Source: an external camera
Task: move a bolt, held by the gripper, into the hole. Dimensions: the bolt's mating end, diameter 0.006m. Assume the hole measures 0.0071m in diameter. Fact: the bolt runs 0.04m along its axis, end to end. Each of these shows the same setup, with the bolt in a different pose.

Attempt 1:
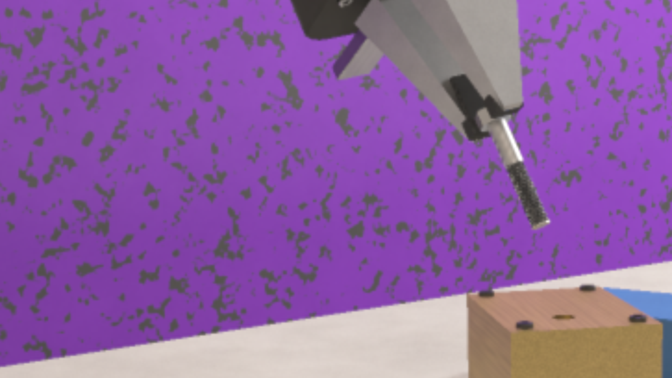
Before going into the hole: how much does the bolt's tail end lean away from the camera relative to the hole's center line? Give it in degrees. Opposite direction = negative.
20
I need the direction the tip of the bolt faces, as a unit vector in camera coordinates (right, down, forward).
[0.35, 0.91, -0.22]

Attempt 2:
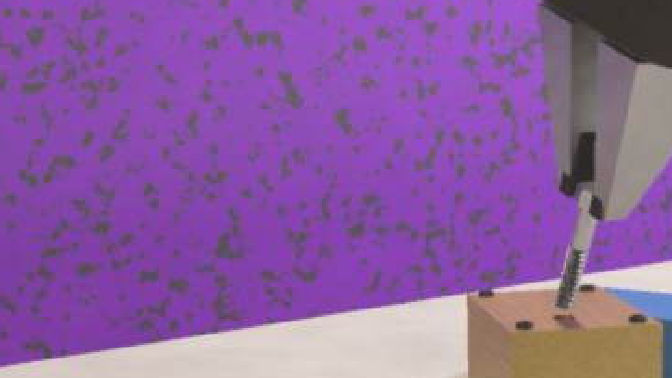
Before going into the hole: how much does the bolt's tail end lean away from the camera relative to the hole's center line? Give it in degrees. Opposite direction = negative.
-16
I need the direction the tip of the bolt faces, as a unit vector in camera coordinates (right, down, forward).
[-0.13, 0.86, 0.49]

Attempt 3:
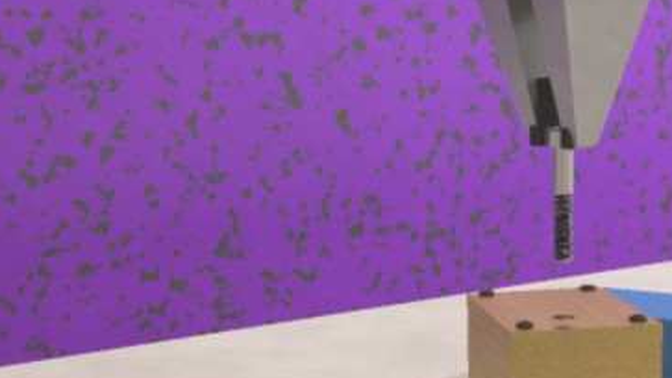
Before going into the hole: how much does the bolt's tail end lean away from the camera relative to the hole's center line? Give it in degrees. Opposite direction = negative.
0
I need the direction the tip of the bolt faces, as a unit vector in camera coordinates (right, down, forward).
[0.05, 0.98, 0.20]

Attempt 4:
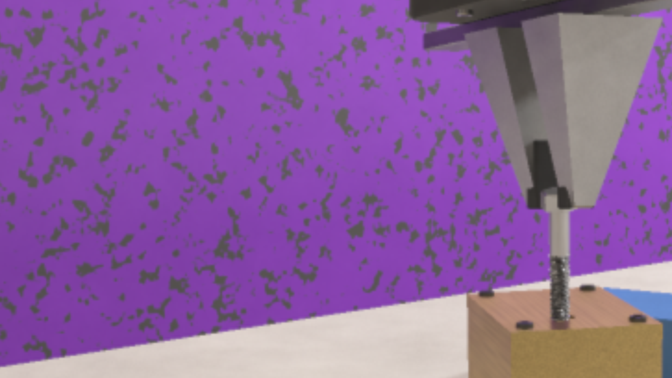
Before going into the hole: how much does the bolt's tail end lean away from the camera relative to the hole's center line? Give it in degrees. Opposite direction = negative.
-8
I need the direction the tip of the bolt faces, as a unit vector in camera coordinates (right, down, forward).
[0.08, 0.94, 0.33]

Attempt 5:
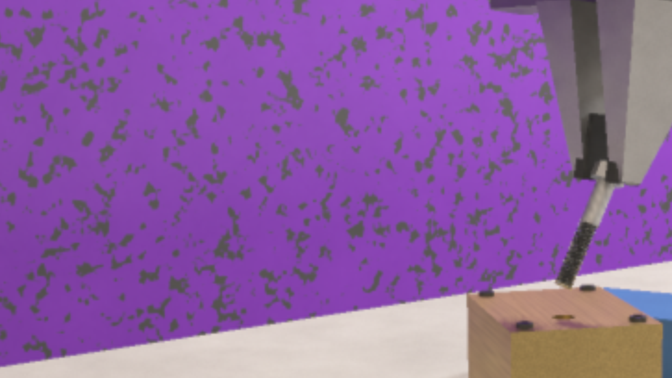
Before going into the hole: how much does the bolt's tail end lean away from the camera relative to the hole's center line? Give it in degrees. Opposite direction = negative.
18
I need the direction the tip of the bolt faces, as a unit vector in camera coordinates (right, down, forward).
[-0.39, 0.92, -0.02]

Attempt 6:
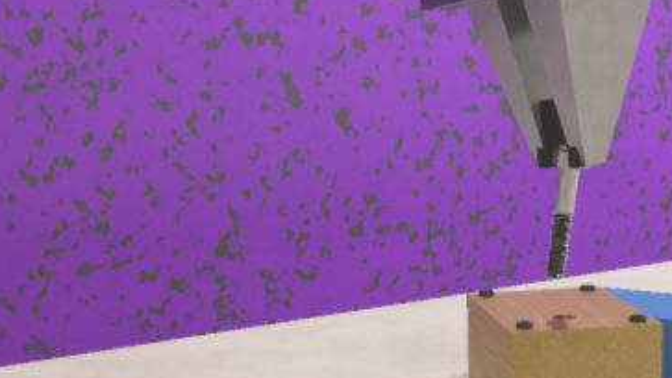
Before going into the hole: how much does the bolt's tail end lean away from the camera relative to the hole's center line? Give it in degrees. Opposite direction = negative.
-4
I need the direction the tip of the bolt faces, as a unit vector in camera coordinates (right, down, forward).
[-0.07, 0.96, 0.29]

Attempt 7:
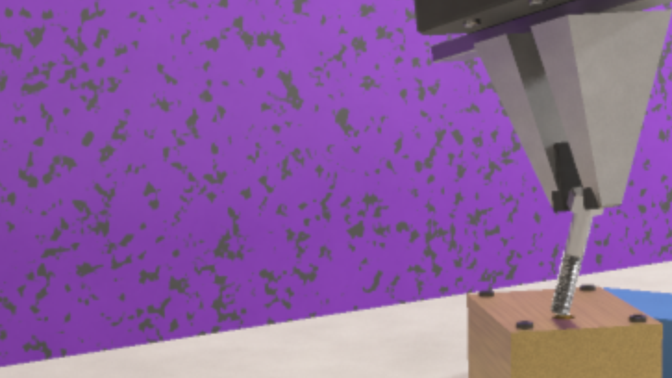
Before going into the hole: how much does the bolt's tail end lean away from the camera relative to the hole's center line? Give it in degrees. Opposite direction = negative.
-16
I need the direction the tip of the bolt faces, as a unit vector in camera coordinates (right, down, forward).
[-0.11, 0.87, 0.49]

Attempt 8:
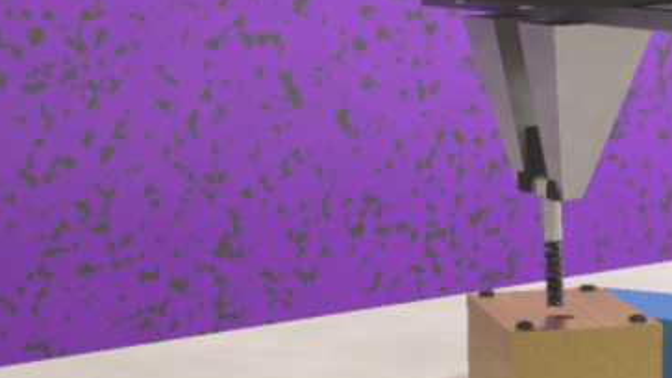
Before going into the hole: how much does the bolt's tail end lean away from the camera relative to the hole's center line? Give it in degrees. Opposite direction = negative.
5
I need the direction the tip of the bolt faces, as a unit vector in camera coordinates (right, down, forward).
[0.07, 0.99, 0.10]
